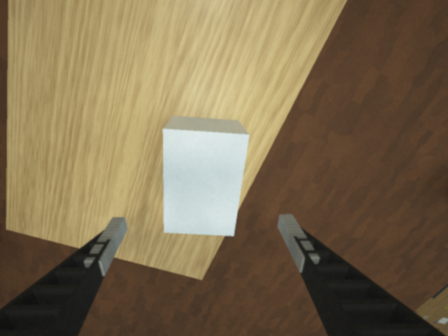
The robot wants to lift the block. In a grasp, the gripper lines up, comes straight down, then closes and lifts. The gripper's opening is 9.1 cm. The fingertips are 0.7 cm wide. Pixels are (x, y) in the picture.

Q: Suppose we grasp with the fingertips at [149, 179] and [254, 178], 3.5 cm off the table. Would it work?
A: Yes
